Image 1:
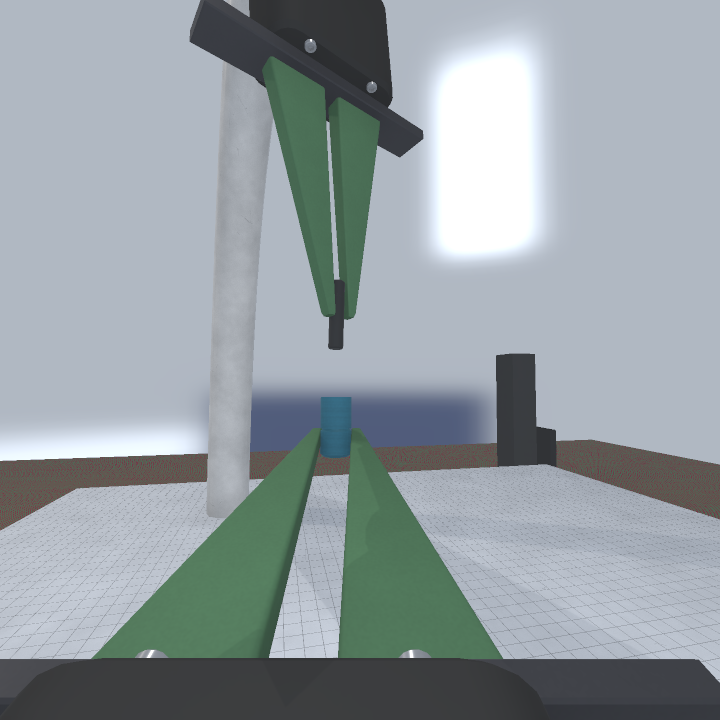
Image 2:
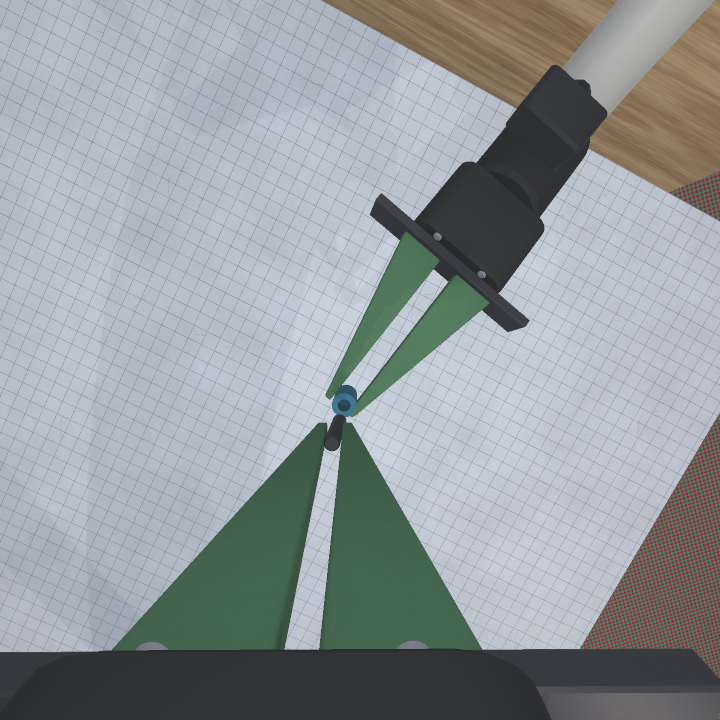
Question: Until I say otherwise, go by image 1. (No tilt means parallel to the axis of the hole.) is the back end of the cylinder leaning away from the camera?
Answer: yes

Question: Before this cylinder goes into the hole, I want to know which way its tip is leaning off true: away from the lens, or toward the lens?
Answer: Toward the lens

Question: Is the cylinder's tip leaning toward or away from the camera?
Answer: It's leaning toward the camera.

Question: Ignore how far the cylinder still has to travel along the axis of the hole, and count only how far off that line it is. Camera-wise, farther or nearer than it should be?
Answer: Farther

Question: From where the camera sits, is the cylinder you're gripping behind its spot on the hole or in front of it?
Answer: Behind

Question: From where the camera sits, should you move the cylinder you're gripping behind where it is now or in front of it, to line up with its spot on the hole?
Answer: In front
